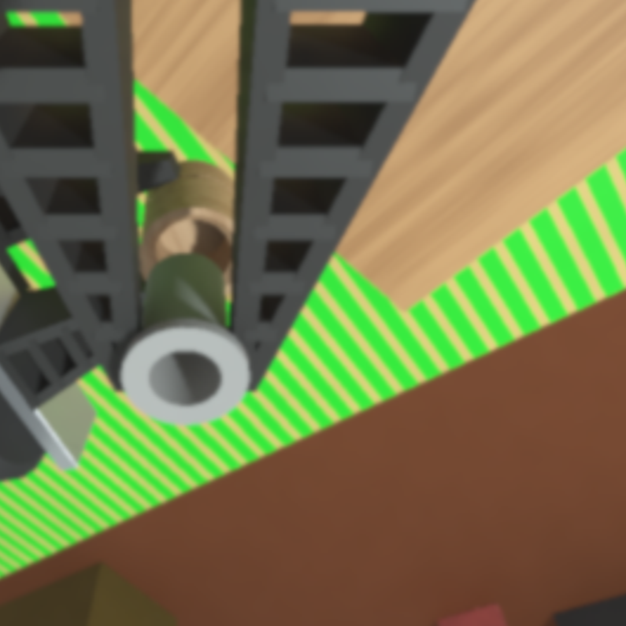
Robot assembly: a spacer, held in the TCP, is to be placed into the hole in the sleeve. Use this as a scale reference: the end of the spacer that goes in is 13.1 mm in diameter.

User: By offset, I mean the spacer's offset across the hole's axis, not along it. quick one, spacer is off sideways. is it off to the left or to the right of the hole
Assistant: to the left
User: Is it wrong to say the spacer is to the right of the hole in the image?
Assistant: Yes
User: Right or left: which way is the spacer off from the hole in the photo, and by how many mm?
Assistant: Left, 1.4 mm
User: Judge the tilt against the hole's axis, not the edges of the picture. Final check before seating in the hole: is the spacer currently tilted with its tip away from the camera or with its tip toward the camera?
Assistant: It is tilted with its tip 2° toward the camera.
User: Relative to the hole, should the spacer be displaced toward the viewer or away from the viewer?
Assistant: Away from the viewer
